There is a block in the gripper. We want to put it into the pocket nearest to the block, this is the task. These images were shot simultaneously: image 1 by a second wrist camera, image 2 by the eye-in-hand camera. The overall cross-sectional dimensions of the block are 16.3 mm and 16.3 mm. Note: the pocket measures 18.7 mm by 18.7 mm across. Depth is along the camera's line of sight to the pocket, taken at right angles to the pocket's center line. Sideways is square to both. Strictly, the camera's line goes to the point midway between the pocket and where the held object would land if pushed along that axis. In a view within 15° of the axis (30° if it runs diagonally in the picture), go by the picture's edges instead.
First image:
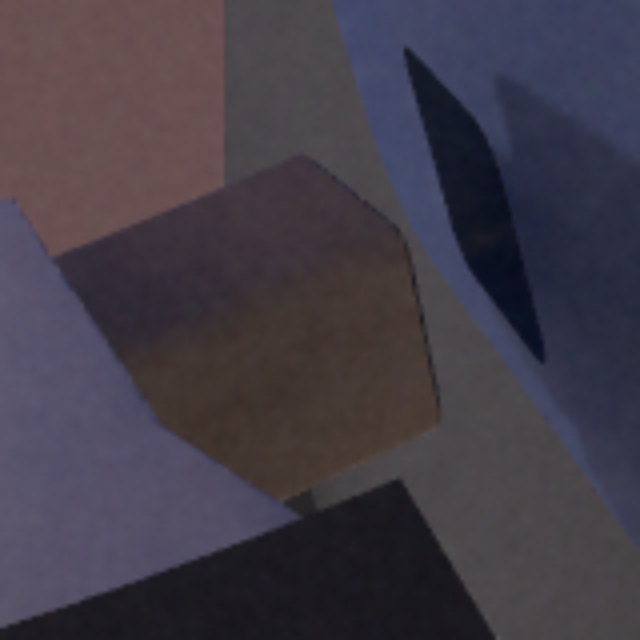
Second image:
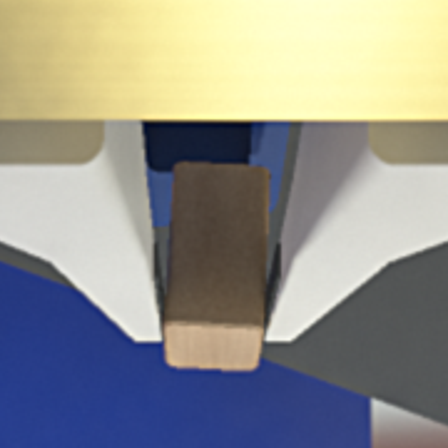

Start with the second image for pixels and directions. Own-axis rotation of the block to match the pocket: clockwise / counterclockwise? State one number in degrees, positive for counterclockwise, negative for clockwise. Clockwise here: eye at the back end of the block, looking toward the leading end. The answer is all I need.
2
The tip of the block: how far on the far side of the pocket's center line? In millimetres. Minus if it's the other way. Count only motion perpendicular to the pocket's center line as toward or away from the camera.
1.8
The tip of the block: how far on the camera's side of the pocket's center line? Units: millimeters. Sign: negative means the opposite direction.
-1.8
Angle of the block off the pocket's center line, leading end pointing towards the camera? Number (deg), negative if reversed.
-10
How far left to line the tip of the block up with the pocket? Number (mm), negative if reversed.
4.1
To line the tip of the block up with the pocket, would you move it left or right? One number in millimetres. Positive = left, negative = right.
4.1
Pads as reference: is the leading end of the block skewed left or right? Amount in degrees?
right, 3°
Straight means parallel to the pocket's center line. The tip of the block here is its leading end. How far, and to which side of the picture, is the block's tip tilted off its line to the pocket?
3° to the right
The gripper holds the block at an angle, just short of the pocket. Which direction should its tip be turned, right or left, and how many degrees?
Left, 3 degrees
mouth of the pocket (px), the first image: (474, 202)
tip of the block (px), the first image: (373, 286)
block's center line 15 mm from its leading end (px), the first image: (167, 377)
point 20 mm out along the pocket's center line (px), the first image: (186, 318)
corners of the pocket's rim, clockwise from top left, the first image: (396, 34), (490, 134), (553, 381), (459, 258)
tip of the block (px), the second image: (220, 194)
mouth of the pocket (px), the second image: (197, 144)
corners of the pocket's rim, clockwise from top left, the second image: (136, 113), (253, 110), (249, 172), (148, 173)
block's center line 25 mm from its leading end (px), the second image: (213, 328)
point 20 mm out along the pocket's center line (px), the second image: (197, 262)
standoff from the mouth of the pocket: 7.6 mm
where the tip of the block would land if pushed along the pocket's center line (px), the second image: (220, 150)
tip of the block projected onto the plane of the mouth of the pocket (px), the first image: (478, 241)
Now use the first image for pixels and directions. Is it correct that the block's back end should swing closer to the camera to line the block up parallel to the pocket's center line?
no
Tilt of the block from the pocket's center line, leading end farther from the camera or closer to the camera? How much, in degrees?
farther, 10°
